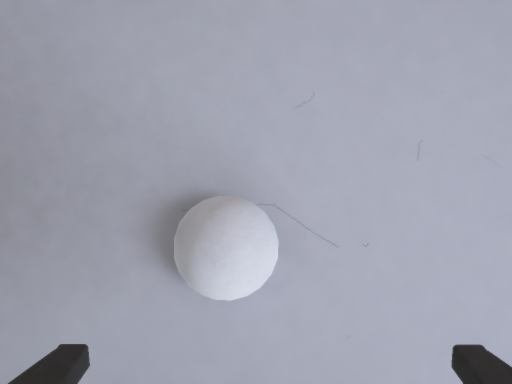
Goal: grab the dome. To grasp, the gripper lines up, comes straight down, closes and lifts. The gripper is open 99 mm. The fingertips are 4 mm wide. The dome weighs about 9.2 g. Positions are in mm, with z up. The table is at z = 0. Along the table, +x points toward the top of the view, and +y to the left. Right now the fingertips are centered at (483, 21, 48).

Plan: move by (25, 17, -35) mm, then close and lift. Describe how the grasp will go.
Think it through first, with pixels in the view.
Open fingertips: (76, 232) and (366, 231)
Their height above the table: 13 mm
Way in: clear.
The fingers overlap it by 5 mm from their tips.
They meet a corner or a slope.
That's too steep for friction to hold.
Answer: It slips out of the fingers as they lift.

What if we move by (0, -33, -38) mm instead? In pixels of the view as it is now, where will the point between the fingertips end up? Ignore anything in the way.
(360, 298)
